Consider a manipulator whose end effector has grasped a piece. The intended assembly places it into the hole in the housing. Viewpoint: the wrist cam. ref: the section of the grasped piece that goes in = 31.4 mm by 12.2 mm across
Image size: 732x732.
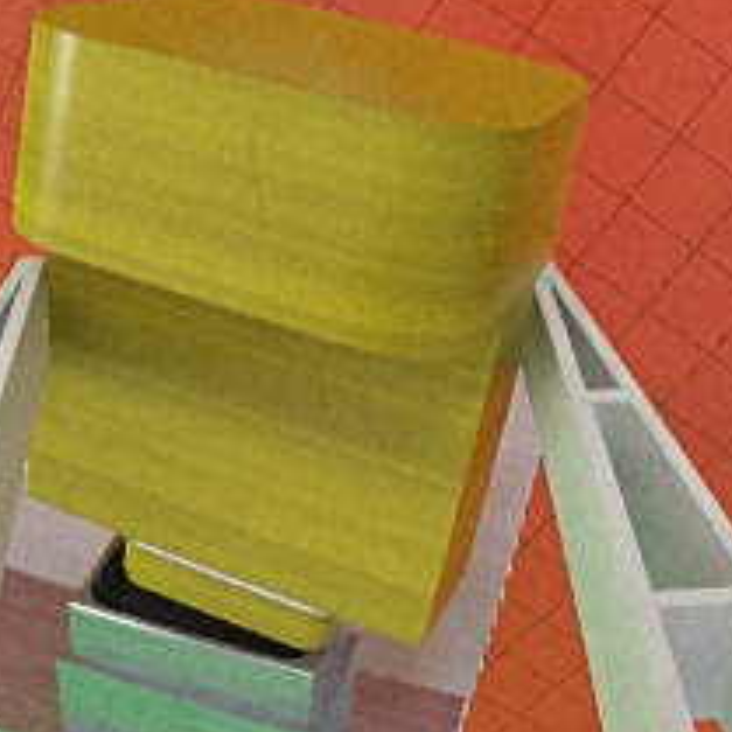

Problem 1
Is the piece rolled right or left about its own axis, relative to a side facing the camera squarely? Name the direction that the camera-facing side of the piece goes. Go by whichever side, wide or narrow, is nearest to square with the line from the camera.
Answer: Left
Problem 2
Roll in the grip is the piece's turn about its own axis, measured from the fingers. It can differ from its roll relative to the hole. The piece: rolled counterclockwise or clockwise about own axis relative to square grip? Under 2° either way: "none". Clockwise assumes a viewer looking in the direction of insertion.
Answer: Clockwise
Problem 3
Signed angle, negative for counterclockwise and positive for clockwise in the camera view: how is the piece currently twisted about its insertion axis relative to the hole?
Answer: 6°
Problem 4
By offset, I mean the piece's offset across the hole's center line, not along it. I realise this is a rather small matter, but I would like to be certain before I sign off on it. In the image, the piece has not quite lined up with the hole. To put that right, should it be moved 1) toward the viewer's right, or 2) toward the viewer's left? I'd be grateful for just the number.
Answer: 2
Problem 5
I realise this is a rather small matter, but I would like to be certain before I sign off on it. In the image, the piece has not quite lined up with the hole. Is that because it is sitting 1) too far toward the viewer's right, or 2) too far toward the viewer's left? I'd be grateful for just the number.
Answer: 1
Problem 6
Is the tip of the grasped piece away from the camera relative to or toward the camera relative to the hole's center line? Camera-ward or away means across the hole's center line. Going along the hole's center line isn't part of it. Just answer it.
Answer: Toward
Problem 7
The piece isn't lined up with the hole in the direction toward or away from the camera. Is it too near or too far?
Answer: Too near
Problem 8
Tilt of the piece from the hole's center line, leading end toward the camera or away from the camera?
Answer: Toward
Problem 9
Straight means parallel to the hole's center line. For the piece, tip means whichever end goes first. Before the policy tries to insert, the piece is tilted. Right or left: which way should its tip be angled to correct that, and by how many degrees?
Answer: Right, 7 degrees
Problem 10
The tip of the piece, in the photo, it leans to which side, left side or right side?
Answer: left
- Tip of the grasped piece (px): (234, 596)
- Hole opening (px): (209, 598)
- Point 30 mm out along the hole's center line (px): (210, 435)
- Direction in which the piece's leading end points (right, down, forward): [-0.17, 0.92, 0.35]
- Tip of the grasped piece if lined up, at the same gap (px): (209, 584)
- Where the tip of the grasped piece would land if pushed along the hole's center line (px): (233, 610)
